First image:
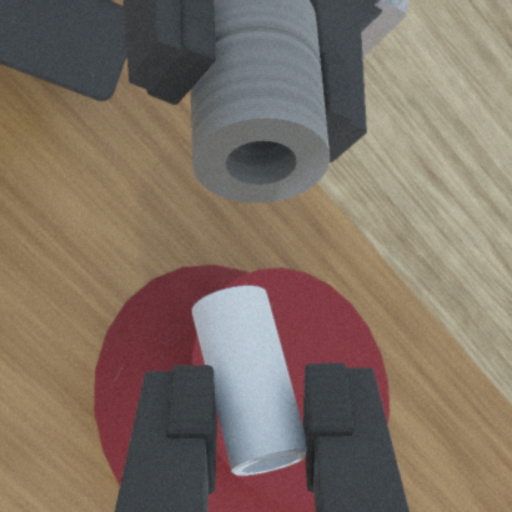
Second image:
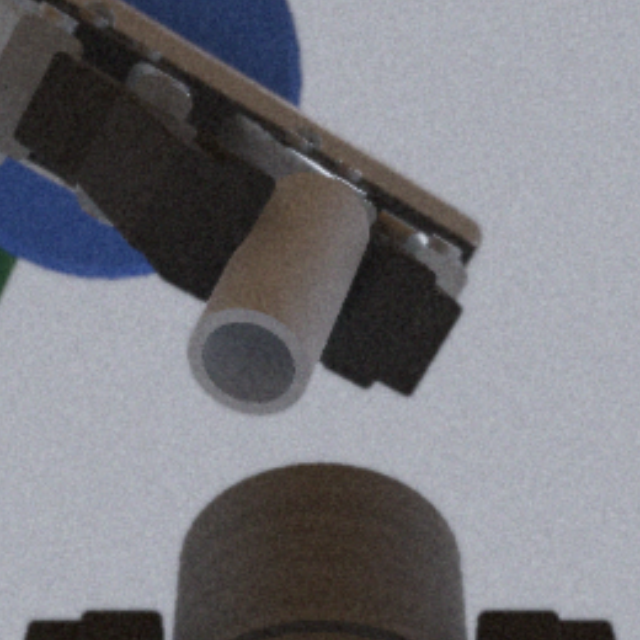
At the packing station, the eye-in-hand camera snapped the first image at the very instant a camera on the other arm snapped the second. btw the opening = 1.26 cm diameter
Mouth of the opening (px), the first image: (261, 163)
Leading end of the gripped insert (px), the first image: (229, 302)
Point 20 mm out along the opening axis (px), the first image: (267, 260)
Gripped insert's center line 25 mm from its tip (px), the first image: (267, 450)
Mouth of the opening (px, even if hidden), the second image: (319, 573)
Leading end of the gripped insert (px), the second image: (248, 363)
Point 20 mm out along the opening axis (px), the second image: (319, 432)
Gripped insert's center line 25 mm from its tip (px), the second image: (309, 233)
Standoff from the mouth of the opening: 29.0 mm
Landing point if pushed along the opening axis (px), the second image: (238, 559)
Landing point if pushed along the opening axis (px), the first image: (223, 156)
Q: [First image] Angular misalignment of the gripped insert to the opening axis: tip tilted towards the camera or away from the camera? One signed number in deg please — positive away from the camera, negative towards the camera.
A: -8
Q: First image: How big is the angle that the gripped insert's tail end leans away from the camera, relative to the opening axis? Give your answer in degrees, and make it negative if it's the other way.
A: +8
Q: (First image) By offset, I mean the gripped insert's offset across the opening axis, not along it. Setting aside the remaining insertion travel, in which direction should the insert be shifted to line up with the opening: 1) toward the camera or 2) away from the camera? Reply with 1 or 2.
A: 2
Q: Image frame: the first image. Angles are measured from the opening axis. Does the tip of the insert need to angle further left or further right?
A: Further right
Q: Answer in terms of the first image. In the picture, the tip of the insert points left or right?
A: left
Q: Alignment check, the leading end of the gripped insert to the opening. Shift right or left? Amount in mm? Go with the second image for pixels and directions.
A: Right, 7.0 mm
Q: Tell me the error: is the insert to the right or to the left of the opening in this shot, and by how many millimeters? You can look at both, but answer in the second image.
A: To the left, 7.0 millimeters
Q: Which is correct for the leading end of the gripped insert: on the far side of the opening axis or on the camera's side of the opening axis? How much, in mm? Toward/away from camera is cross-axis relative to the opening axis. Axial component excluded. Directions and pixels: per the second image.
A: Camera's side, 1.4 mm
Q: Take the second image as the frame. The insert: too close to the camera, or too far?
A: Too close
